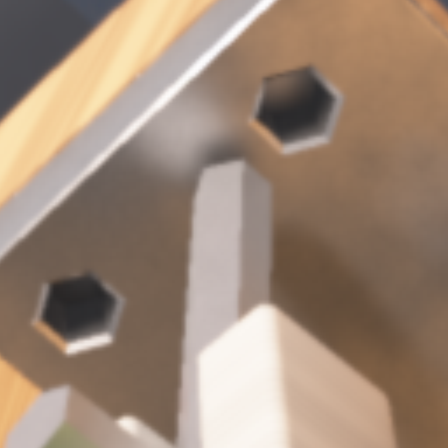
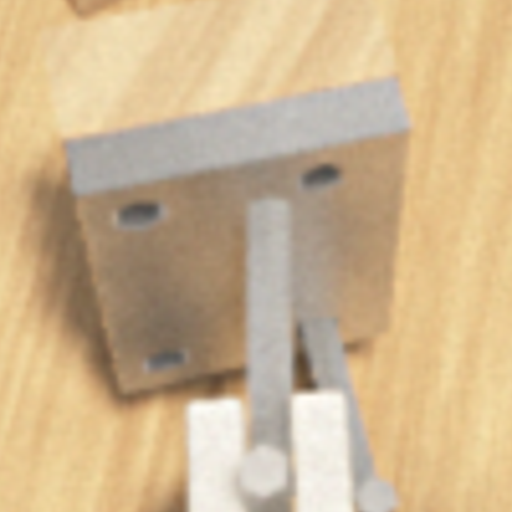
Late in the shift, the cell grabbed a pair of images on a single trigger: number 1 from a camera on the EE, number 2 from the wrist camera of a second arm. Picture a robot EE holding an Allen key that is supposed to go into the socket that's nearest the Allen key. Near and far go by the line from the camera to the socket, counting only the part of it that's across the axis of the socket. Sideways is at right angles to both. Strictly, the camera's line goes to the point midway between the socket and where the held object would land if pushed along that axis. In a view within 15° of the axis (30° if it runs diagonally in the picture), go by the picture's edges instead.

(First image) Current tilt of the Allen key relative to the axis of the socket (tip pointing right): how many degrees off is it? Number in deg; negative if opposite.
11
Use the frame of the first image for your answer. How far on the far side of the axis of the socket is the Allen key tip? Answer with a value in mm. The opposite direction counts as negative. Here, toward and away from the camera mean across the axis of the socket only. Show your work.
The first image: tip at (232, 189), socket at (296, 110)
The second image: tip at (268, 206), socket at (321, 178)
Let g be the gap along the axis, d the offset away from the first image's camera, and s the offset to the right in the first image
s ≈ -8.6 mm
In the first image it looks 4.4 mm out along the axis: 0.39 g + 0.92 d + 0.06 s = 4.4
In the second image it looks 2.1 mm out along the axis: 0.87 g + 0.41 d + 0.25 s = 2.1
Solving: g = 3.0 mm, d = 4.1 mm
Answer: 4.1
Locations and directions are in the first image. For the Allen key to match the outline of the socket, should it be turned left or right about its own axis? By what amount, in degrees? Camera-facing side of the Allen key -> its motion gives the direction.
Right, 2°
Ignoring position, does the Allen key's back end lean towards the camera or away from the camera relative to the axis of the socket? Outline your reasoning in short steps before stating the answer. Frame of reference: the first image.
Tip at (232, 189)
20 mm back along its center line: (227, 311)
If it were straight, that would be at (262, 280)
The difference has a component of 18.9 px away from the camera
At about 10.15 px/mm, that's 18.9 / 10.15 = 1.9 mm
Its back end leans asin(1.9 / 20) = 5° that way, so its tip points towards the camera
Answer: Away
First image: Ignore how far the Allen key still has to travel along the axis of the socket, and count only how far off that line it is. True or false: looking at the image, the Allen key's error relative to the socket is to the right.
False
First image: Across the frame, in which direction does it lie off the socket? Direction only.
left
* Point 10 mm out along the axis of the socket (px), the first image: (314, 148)
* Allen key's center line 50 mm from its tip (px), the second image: (270, 501)
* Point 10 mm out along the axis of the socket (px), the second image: (335, 230)
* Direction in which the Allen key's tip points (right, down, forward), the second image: [-0.06, -0.86, 0.50]
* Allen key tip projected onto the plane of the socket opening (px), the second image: (265, 191)
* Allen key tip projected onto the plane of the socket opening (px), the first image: (228, 177)
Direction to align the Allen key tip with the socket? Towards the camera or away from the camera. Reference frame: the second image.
Away
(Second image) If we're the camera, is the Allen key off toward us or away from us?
toward us
